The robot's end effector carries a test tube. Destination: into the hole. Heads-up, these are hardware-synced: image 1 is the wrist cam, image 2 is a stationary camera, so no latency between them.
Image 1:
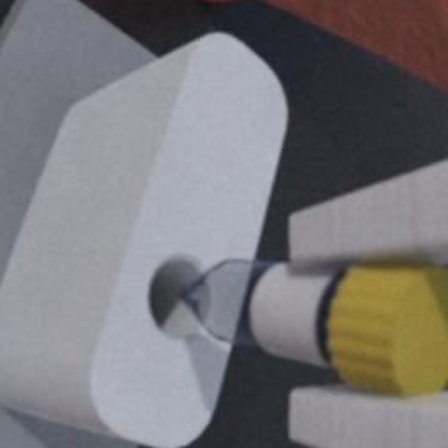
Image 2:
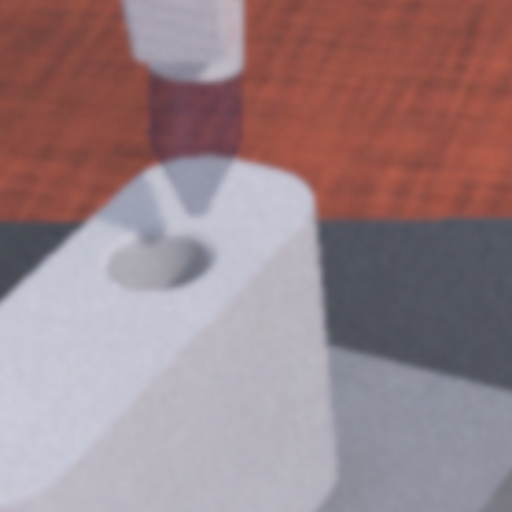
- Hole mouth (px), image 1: [183, 299]
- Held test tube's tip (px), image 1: [187, 293]
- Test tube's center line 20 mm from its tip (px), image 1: [276, 307]
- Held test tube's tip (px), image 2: [196, 211]
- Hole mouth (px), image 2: [158, 258]
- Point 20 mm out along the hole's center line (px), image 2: [142, 132]
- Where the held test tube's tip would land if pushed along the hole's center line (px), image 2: [201, 261]
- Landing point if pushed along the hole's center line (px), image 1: [156, 295]
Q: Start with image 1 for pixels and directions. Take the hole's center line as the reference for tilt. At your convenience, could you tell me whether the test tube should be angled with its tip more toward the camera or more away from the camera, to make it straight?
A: Toward
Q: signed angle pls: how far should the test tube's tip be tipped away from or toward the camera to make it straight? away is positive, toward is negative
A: -5°
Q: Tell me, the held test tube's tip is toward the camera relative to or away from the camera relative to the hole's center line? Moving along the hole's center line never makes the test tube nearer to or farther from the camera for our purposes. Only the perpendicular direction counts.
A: Toward
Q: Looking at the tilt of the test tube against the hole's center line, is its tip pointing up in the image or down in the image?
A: Up
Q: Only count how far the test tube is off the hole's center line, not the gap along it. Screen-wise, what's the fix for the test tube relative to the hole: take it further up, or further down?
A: Take it further down on the screen.
